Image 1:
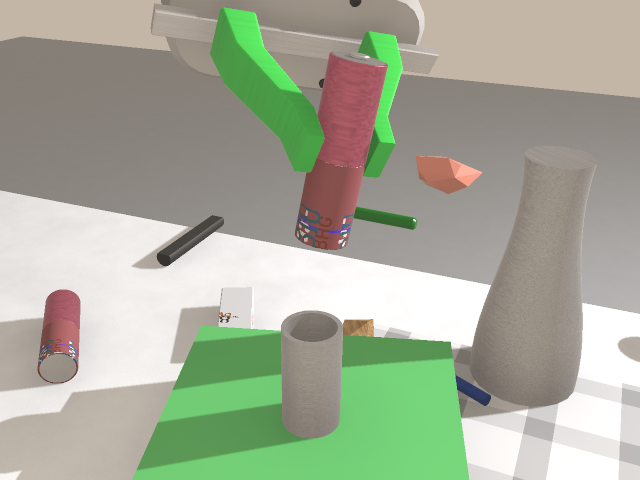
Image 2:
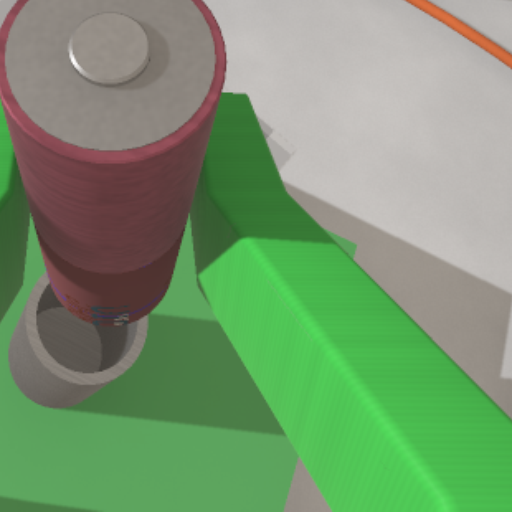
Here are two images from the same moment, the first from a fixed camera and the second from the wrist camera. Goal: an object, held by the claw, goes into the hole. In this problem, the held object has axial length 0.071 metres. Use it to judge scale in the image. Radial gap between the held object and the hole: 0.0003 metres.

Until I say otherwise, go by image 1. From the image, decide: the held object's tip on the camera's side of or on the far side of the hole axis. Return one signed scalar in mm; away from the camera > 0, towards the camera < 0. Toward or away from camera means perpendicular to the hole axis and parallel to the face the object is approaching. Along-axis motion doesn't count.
-0.3

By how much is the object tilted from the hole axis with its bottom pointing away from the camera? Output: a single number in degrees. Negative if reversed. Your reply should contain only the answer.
-3

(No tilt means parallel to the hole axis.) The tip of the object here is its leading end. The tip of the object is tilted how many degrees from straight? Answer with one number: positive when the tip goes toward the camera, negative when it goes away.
+3°
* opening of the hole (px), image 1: [312, 327]
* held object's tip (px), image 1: [321, 238]
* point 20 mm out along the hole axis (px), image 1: [312, 285]
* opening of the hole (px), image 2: [87, 317]
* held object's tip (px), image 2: [110, 260]
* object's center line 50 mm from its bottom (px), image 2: [109, 140]
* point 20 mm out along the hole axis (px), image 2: [104, 297]
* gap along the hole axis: 41.2 mm
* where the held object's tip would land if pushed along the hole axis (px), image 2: [74, 311]
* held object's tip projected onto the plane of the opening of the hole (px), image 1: [319, 327]

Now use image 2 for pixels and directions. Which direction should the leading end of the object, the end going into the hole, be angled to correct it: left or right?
left

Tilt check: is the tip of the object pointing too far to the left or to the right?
right

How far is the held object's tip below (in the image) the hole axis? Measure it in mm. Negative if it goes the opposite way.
-1.3

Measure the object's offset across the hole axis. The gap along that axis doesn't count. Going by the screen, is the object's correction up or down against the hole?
The correction is down on the screen.
